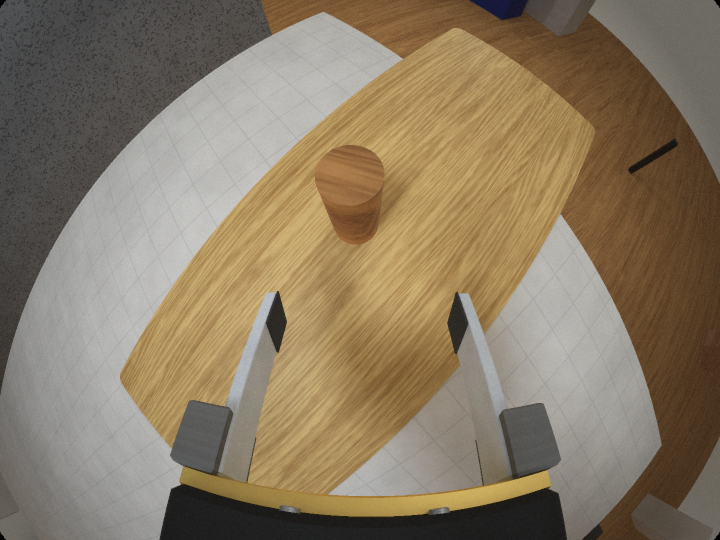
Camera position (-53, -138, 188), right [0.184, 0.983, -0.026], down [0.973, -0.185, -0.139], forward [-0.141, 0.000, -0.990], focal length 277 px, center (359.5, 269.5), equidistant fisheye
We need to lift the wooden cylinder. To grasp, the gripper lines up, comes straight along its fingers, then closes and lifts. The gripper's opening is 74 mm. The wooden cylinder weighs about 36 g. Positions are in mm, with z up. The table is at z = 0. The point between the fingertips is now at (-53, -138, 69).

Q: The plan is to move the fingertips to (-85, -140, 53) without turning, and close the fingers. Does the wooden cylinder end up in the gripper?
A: No.

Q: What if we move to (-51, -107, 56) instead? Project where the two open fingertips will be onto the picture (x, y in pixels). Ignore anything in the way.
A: (355, 300) and (499, 298)

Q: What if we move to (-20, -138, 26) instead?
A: (314, 362) and (439, 362)

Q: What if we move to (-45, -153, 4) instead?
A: (293, 322) and (403, 324)

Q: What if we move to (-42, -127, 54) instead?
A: (318, 324) and (467, 323)
